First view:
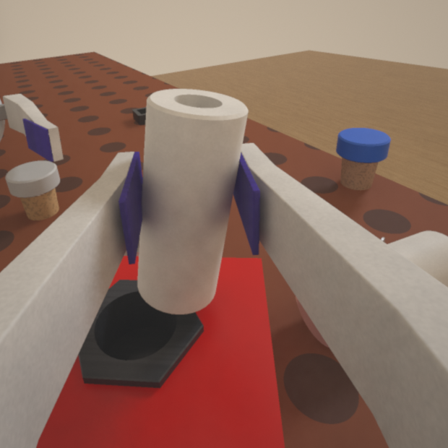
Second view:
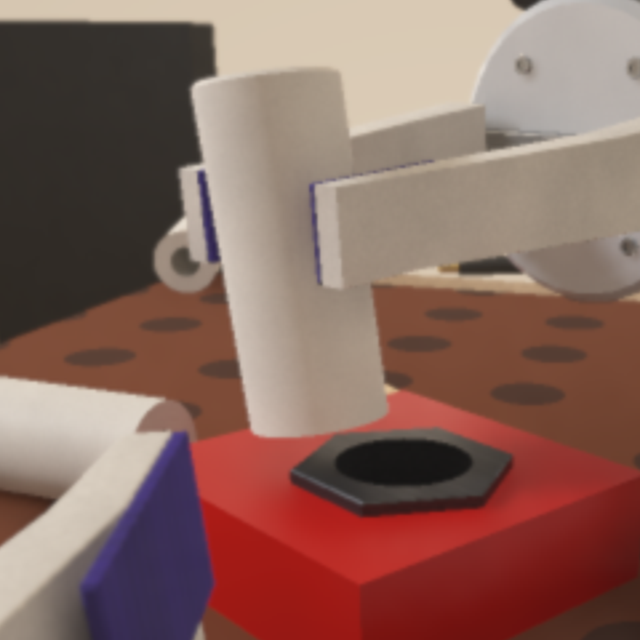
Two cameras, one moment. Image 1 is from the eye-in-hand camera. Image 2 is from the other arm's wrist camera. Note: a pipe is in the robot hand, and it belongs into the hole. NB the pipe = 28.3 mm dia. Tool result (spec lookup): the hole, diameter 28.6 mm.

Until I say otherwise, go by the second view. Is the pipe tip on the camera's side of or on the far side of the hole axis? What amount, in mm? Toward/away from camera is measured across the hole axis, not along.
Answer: 4 mm to the far side
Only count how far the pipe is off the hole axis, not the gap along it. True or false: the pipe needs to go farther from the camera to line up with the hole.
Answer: False
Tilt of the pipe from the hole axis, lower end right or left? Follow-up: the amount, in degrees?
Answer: 7° right
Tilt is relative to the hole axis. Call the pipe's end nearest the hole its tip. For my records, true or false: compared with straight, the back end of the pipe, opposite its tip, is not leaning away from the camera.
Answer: False
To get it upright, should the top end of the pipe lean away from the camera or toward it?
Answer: toward
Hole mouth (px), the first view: (136, 322)
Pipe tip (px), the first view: (177, 282)
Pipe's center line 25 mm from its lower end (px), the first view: (183, 225)
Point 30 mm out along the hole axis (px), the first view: (123, 254)
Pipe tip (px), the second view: (320, 419)
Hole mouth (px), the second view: (403, 461)
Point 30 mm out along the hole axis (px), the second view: (402, 318)
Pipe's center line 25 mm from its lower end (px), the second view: (301, 298)
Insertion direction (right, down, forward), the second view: [-0.01, 0.93, 0.37]
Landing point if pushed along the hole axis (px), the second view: (321, 455)
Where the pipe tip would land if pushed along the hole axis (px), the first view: (178, 298)
